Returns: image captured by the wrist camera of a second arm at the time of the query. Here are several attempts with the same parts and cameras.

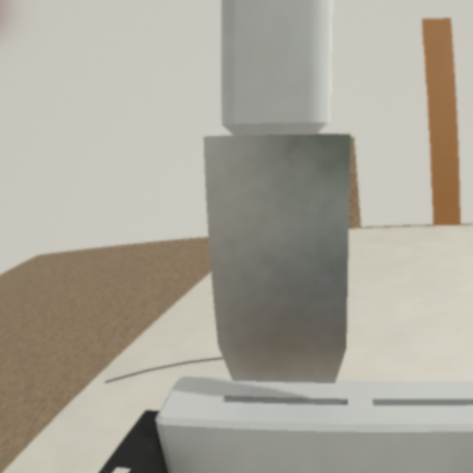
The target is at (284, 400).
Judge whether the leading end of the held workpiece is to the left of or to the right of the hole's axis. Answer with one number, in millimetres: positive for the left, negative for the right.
0.0
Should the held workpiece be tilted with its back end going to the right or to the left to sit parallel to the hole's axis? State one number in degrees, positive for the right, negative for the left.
0
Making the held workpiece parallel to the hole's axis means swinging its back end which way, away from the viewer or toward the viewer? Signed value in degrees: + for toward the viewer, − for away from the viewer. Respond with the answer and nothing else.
0
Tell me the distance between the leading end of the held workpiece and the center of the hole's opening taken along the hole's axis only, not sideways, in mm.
4.6

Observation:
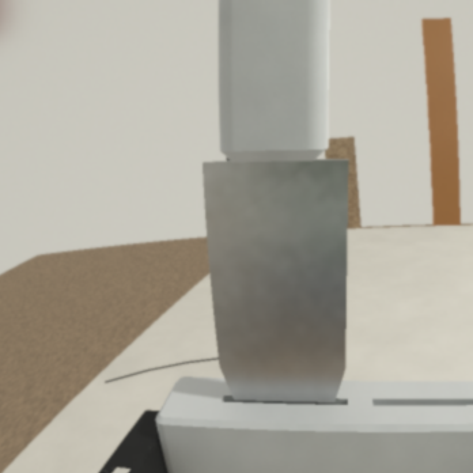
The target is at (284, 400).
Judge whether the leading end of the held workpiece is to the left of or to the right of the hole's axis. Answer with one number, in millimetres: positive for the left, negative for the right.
0.1
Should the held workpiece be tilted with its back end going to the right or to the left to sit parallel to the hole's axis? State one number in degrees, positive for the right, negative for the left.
0
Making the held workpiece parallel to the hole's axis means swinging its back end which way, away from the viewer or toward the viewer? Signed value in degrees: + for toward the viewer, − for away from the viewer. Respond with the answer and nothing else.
0
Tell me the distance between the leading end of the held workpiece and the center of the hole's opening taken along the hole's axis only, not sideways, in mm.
0.2

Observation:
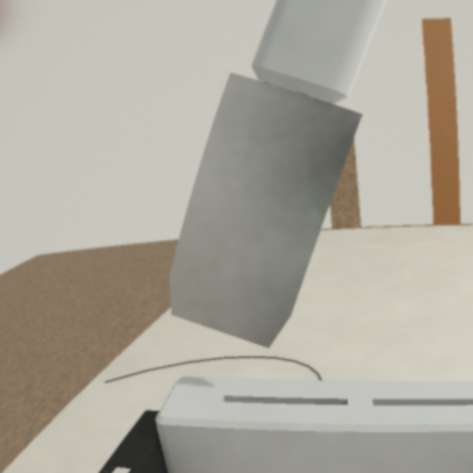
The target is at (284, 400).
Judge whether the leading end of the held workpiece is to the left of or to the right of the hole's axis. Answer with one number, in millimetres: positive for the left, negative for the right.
11.8
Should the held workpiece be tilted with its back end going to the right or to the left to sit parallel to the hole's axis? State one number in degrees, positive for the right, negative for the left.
-19
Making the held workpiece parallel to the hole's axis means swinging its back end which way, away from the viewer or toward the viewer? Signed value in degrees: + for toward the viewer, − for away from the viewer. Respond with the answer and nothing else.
1
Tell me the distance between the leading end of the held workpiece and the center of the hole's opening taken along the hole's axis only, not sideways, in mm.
14.6

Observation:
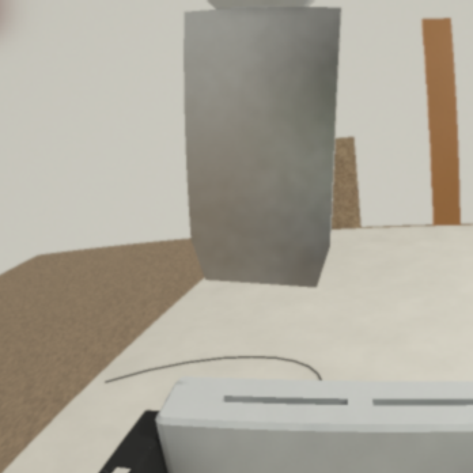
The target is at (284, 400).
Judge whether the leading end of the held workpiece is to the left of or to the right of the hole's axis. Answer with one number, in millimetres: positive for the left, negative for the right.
3.4
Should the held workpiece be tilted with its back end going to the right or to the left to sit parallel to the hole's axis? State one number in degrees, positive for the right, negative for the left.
-1
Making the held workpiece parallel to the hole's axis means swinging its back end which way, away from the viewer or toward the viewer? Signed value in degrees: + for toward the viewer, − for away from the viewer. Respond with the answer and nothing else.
-5
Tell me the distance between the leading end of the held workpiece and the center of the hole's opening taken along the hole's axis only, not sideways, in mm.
25.6

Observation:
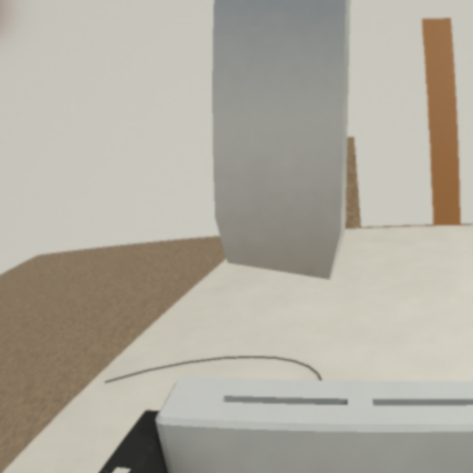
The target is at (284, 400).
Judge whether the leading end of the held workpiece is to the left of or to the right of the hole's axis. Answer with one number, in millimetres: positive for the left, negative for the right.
0.5
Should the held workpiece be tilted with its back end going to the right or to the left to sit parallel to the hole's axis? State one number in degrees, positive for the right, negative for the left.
0
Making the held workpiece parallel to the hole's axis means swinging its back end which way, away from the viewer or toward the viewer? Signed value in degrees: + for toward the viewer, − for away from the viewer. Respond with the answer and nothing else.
2
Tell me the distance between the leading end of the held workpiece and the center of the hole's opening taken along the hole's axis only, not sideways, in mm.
29.7

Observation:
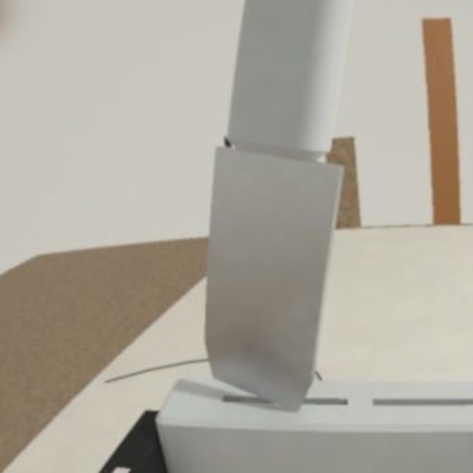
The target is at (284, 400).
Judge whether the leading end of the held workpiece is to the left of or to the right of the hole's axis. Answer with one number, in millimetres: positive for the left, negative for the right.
6.1
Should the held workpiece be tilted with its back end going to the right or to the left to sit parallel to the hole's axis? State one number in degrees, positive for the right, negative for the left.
-7
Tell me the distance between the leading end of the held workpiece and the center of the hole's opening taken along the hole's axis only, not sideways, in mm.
1.4

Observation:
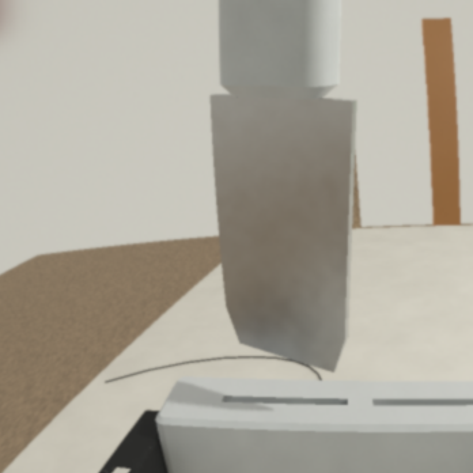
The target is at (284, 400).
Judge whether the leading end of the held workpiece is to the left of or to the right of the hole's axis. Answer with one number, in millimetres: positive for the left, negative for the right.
-0.6
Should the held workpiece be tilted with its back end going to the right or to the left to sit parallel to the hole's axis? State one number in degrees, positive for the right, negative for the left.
0
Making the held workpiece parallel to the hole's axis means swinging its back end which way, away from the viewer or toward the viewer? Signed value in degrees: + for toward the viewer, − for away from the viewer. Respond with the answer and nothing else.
-8
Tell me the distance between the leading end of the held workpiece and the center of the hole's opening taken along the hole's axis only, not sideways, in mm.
11.3

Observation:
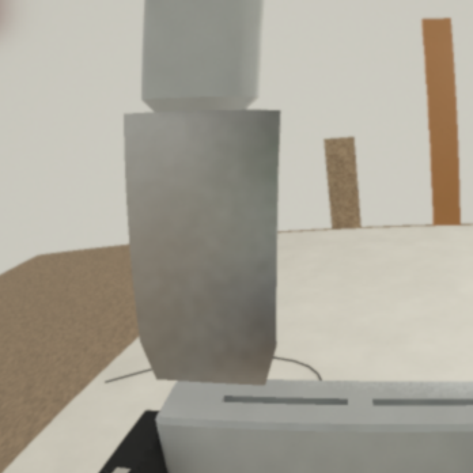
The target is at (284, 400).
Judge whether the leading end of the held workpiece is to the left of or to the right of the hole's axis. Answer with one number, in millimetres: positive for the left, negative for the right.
14.0
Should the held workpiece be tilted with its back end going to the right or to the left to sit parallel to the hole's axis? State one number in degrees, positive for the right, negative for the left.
-2
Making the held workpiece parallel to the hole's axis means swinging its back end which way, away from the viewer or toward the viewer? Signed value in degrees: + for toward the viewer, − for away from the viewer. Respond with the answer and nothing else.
-1
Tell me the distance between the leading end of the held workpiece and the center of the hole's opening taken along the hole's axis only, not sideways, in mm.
9.2
